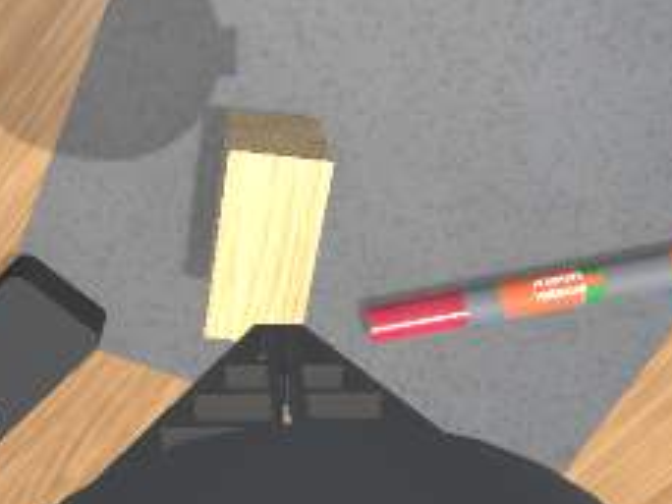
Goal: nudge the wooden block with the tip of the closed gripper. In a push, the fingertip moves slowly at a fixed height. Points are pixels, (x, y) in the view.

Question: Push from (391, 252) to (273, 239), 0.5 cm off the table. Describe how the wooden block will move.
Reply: It slides, and turns clockwise by about 40° (seen from above).

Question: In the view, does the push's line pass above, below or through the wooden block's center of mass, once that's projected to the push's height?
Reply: Below it

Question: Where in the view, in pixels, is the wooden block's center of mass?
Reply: (263, 226)
